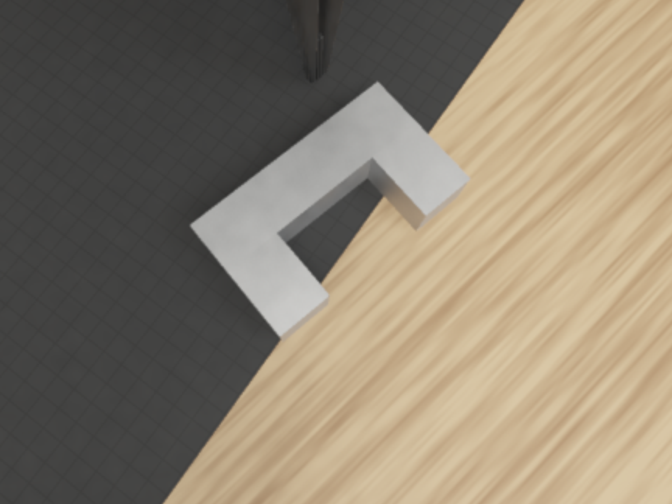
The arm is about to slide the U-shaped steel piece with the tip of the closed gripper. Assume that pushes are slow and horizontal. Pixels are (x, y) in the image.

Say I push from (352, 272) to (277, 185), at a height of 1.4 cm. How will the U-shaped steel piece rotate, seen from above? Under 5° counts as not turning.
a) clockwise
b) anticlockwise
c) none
a
